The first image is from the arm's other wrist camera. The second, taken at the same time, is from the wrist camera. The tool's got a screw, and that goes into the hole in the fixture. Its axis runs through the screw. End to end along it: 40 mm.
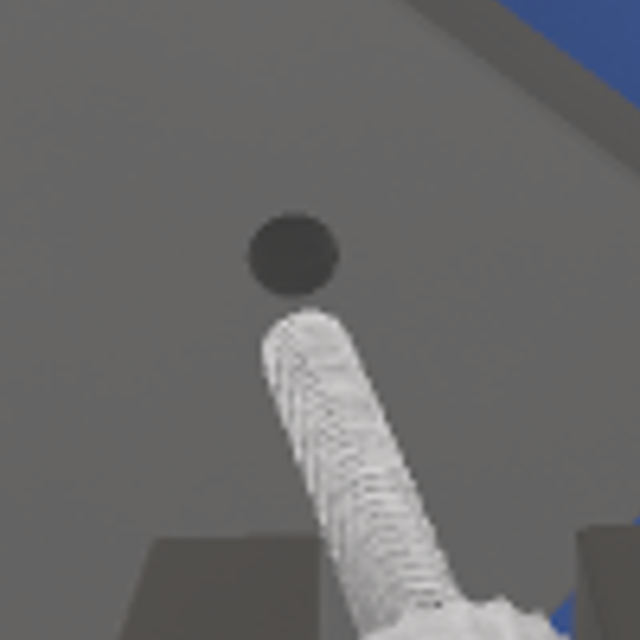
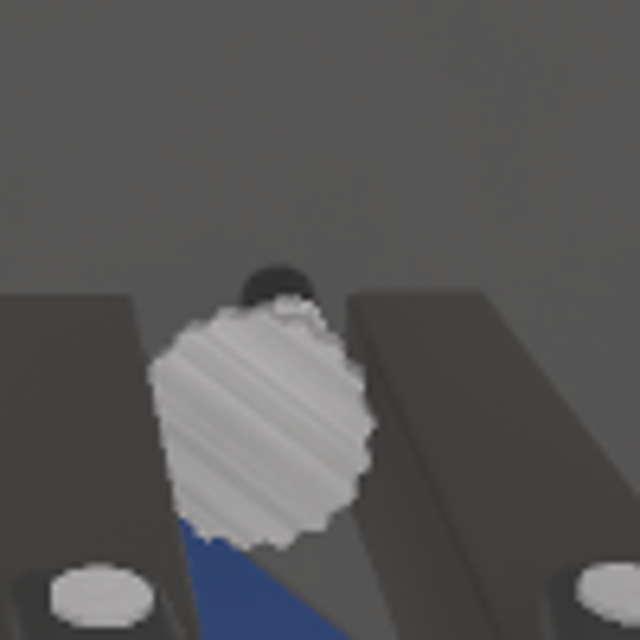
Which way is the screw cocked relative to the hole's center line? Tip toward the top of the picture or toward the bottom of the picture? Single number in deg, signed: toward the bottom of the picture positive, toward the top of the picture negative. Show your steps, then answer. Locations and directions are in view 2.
Tip at (290, 334)
30 mm back along its center line: (263, 402)
If it were straight, that would be at (321, 452)
The difference has a component of 47.5 px toward the top of the picture
At about 14.84 px/mm, that's 47.5 / 14.84 = 3.2 mm
Its tail end leans asin(3.2 / 30) = 6° that way, so its tip points toward the bottom of the picture
So: +6

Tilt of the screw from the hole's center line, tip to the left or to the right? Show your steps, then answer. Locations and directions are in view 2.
Tip at (290, 334)
30 mm back along its center line: (263, 402)
If it were straight, that would be at (321, 452)
The difference has a component of 58.7 px to the left
At about 15.6 px/mm, that's 58.7 / 15.6 = 3.8 mm
Its tail end leans asin(3.8 / 30) = 7° that way, so its tip points to the right
So: right
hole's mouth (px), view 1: (293, 256)
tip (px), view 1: (305, 347)
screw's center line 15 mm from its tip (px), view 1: (356, 479)
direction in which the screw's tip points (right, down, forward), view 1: [-0.28, -0.47, 0.84]
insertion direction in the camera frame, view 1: [-0.16, -0.38, 0.91]
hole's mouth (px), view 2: (278, 301)
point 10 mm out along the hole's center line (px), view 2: (285, 331)
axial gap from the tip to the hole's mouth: 13.5 mm
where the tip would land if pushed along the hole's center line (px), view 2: (280, 293)
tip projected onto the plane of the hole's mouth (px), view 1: (291, 265)

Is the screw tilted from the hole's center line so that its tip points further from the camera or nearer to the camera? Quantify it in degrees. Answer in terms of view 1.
nearer, 7°

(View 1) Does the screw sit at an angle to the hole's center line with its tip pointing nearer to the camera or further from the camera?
nearer
